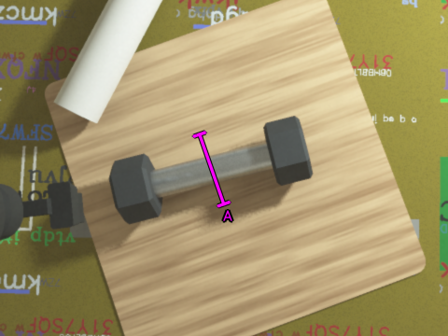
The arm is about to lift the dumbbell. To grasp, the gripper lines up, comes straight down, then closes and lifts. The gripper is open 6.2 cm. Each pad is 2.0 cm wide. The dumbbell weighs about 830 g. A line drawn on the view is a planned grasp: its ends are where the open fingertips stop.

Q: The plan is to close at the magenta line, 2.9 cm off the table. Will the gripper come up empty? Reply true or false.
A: true
